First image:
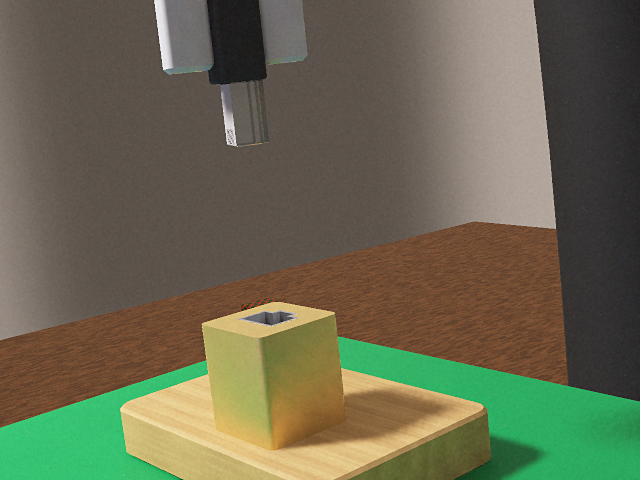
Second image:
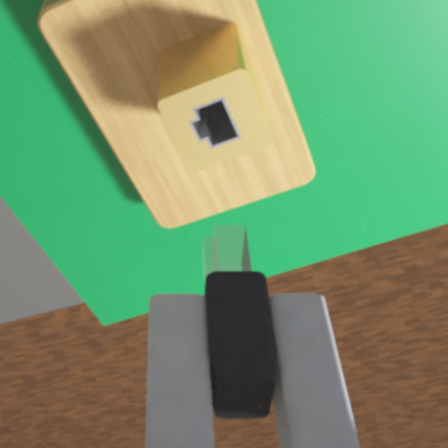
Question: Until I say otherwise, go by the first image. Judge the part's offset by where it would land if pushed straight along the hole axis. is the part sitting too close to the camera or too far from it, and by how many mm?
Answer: too far from the camera, 3.3 mm
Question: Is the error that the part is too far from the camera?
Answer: Yes
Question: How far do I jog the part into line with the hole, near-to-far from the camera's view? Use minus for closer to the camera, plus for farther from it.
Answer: -3.3 mm
